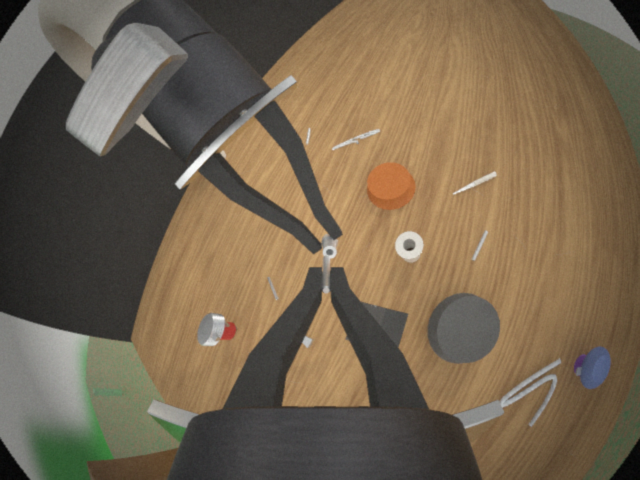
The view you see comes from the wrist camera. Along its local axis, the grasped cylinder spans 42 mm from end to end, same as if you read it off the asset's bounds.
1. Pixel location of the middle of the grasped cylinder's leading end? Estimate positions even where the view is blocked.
[326, 258]
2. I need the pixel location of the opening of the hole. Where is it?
[329, 252]
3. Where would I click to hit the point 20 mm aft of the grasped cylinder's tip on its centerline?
[326, 271]
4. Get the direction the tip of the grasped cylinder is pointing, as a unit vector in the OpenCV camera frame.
[0.02, -0.36, 0.93]
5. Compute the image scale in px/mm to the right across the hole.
1.4
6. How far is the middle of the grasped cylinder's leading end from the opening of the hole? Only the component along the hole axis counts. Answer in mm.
3 mm
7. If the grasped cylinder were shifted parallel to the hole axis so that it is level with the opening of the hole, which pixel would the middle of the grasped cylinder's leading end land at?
[326, 256]
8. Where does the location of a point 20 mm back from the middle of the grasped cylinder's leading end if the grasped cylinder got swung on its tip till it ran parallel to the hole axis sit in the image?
[326, 271]
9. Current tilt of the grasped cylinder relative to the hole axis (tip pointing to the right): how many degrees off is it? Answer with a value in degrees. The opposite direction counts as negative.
0
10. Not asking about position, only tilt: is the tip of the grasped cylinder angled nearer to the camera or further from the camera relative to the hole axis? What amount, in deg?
0°
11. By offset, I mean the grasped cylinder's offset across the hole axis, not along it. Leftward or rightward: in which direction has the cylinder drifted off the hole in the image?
Leftward
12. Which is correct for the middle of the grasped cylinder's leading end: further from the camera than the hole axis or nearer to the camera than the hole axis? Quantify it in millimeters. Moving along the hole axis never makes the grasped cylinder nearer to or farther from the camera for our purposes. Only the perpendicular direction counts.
further, 3 mm
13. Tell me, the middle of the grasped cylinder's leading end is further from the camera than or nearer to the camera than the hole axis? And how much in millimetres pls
further, 3 mm
